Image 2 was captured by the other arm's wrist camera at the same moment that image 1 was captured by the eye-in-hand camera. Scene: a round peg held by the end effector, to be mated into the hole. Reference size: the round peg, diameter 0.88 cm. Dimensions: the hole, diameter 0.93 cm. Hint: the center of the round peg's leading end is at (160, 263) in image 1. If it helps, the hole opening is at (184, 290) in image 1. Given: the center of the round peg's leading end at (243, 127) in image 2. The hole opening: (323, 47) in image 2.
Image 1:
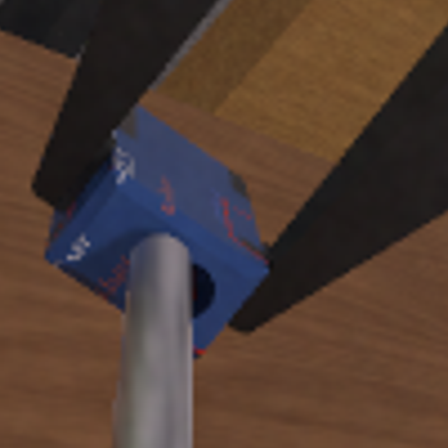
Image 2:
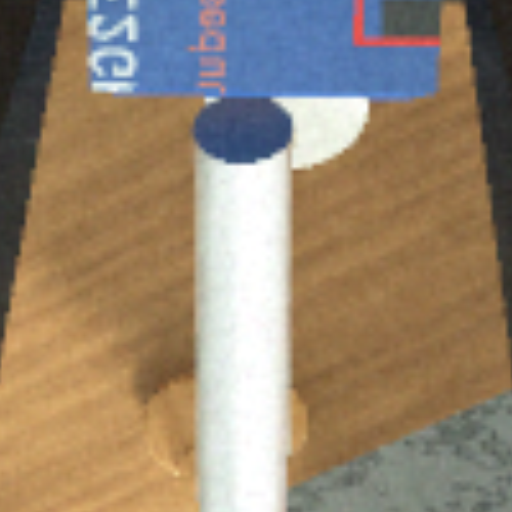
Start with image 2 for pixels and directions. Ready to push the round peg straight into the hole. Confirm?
No. Swing the round peg's tail end 4 degrees to the near side, pivoting on its tip. Move the round peg 6.9 mm right and 3.4 mm to the far side. Then push it straight in.
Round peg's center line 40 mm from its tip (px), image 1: (153, 409)
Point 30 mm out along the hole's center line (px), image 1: (191, 379)
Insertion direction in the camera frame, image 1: [-0.03, -0.33, 0.94]
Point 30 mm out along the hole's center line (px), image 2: (313, 320)
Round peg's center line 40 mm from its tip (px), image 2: (242, 453)
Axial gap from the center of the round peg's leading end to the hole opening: 6.0 mm
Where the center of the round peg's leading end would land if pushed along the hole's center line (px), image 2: (244, 68)
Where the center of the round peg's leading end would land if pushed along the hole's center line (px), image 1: (159, 248)

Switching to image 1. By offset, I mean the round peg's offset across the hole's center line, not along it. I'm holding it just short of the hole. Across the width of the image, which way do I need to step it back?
To the right.
